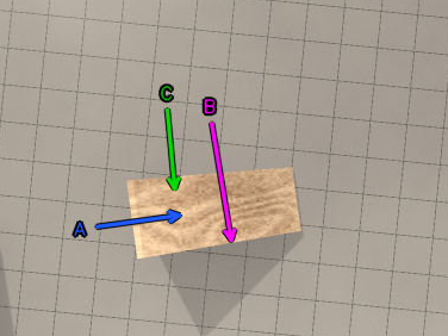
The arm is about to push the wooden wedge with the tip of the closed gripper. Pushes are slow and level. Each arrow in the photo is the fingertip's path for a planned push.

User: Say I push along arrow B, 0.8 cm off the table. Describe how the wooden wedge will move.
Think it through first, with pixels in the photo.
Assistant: The push goes from [211, 123] to [231, 239].
In the photo, it goes mostly down.
The center of mass is at [201, 211].
The push's line passes right of the center of mass.
Pushing down, right of the center of mass, turns it clockwise.
Answer: It slides, and turns clockwise by about 60° (seen from above).
